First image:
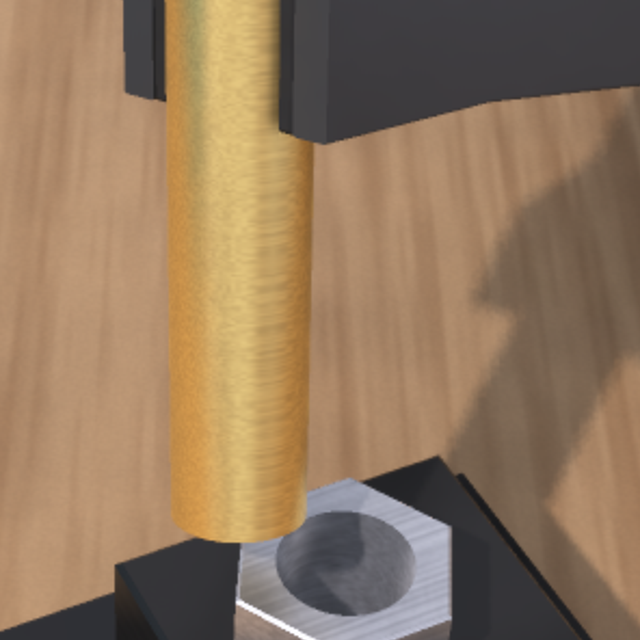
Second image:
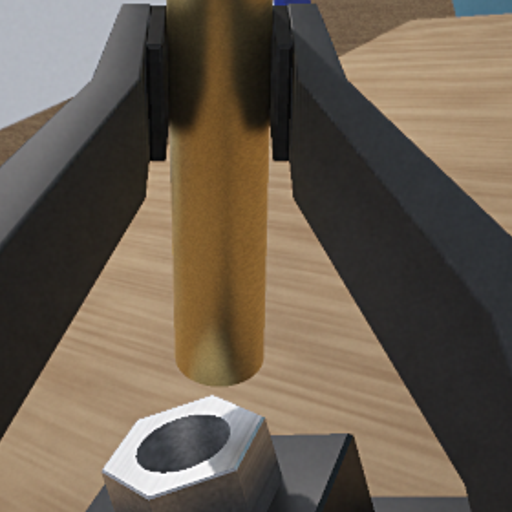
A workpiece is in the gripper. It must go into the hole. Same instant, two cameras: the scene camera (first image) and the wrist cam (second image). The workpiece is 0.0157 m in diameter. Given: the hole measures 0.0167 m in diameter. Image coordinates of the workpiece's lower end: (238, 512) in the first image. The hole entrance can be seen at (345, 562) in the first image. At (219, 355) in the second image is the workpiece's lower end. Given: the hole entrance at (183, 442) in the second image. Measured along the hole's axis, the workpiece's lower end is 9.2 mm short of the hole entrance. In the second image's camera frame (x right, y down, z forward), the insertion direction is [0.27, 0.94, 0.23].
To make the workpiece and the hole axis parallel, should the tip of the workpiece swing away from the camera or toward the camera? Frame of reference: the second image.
toward
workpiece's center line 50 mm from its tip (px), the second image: (219, 105)

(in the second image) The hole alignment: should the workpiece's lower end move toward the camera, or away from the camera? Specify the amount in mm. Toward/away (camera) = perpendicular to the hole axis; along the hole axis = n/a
toward, 7.8 mm

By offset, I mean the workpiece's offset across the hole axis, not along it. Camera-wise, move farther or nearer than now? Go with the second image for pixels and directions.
Nearer
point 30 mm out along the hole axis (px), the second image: (132, 284)
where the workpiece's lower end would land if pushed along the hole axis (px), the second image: (233, 401)
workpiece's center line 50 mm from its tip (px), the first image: (240, 81)
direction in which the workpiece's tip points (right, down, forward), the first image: [0.01, 0.89, 0.45]
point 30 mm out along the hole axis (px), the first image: (364, 376)

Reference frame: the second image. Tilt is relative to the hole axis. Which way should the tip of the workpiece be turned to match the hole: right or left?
Right

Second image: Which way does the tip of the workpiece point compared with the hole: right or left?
Left
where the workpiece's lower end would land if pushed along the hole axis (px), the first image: (236, 565)
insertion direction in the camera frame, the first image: [-0.01, 0.67, 0.74]

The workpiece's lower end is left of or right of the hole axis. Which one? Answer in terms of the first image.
left
